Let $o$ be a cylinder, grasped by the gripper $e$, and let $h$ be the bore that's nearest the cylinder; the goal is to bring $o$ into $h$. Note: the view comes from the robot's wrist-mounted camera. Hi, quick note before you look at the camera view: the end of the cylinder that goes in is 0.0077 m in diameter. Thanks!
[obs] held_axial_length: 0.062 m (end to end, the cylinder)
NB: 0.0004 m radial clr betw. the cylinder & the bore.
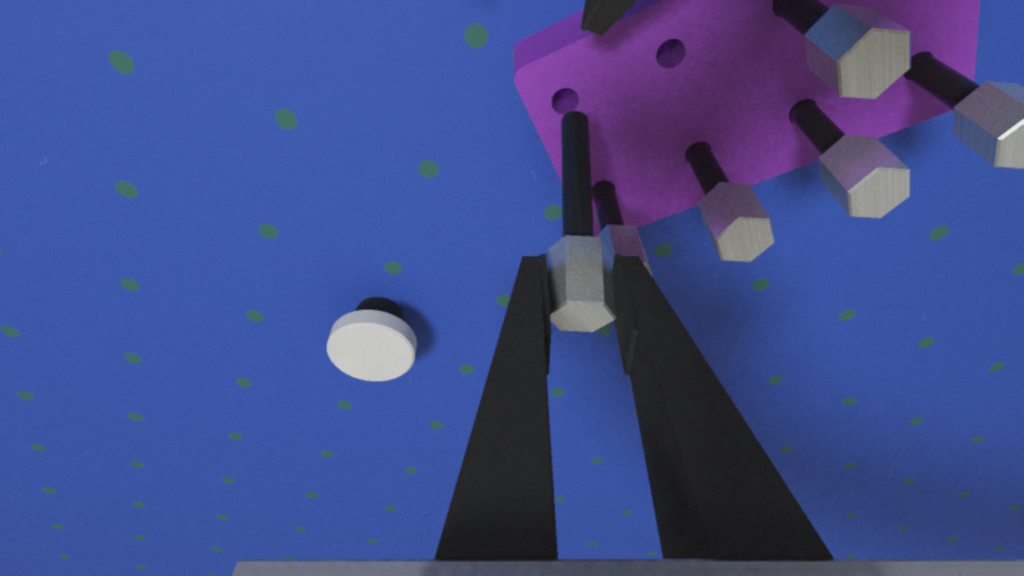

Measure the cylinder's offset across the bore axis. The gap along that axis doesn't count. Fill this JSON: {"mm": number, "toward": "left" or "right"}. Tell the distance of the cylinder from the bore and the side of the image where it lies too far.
{"mm": 1.5, "toward": "right"}
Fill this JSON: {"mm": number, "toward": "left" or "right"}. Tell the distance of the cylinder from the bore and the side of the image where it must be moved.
{"mm": 1.5, "toward": "left"}
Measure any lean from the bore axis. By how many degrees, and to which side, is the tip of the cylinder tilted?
7° to the right
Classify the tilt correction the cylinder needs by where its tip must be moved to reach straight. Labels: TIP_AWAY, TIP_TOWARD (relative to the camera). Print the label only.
TIP_AWAY
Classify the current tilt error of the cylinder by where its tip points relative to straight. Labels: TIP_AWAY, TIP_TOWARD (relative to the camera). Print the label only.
TIP_TOWARD
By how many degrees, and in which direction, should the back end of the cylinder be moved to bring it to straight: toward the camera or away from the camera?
17°, toward the camera
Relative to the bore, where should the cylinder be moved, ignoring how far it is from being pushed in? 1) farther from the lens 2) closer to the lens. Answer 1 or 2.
1
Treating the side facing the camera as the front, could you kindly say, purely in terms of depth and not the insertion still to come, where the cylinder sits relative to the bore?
In front of it
